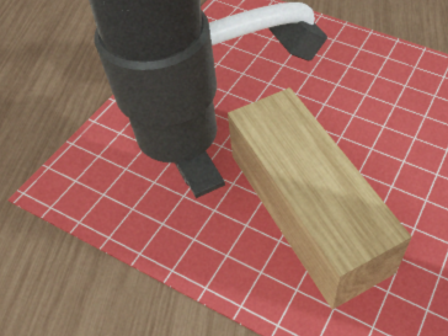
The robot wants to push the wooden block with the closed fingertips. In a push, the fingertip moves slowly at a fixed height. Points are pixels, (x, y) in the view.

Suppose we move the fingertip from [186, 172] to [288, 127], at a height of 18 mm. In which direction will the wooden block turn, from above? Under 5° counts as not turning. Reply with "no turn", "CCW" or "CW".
CW
